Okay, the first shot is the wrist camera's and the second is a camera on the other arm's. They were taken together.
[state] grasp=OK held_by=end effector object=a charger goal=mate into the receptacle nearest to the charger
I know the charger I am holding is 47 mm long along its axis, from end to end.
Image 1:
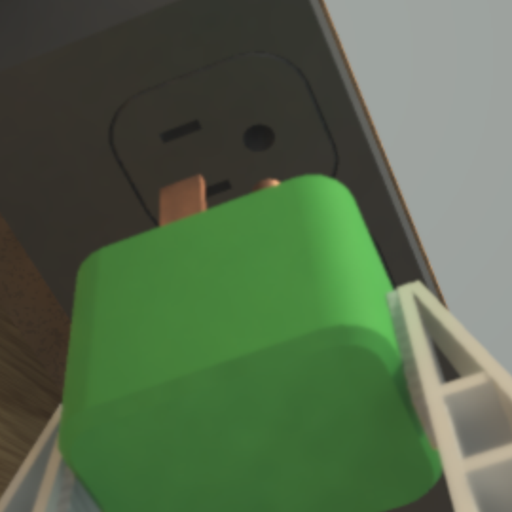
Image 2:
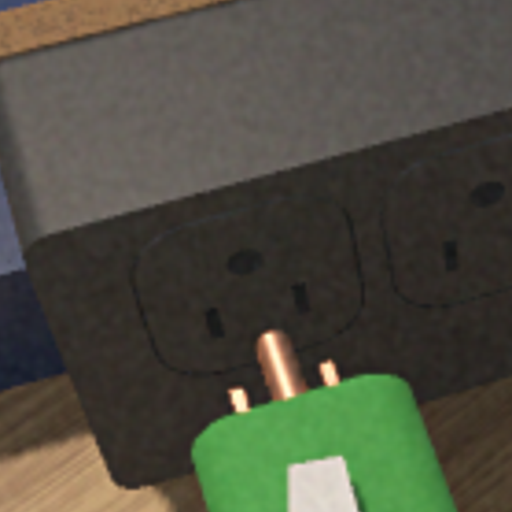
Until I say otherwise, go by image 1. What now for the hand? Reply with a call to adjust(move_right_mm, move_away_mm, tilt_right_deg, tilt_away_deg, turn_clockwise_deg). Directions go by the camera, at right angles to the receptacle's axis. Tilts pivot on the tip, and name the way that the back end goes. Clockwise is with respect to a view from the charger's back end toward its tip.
adjust(-0.1, 0.0, 0, 0, 0)
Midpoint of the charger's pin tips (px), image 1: (230, 204)
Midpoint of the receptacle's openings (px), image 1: (225, 150)
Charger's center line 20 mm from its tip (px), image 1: (239, 295)
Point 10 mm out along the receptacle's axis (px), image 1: (228, 186)
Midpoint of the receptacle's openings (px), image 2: (252, 288)
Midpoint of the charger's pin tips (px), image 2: (278, 366)
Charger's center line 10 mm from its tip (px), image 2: (297, 423)
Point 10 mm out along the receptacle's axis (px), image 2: (270, 342)
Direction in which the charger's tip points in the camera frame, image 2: [-0.37, -0.78, 0.51]
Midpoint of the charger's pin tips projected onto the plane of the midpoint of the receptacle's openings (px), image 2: (252, 288)
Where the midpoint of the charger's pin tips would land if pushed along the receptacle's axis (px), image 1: (225, 150)
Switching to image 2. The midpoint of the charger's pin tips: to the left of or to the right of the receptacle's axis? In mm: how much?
0.0 mm
